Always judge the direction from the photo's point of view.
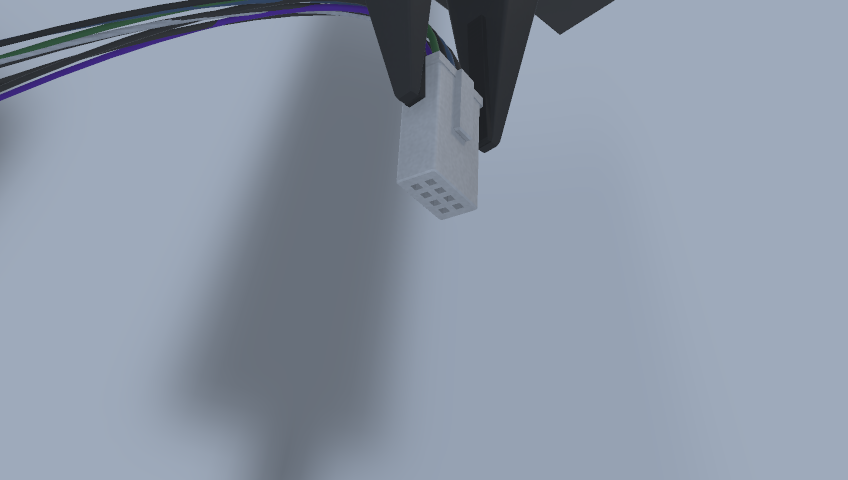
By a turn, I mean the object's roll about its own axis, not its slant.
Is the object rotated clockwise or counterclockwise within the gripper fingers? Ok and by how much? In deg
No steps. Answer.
clockwise, 12°
